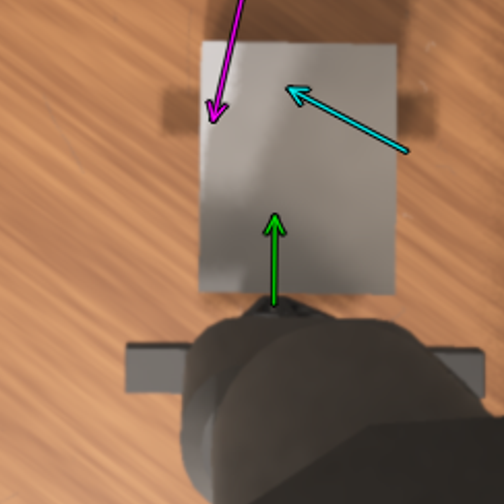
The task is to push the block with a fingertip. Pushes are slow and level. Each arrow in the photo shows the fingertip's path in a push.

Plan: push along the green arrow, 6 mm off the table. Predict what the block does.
It slides along with almost no turn.
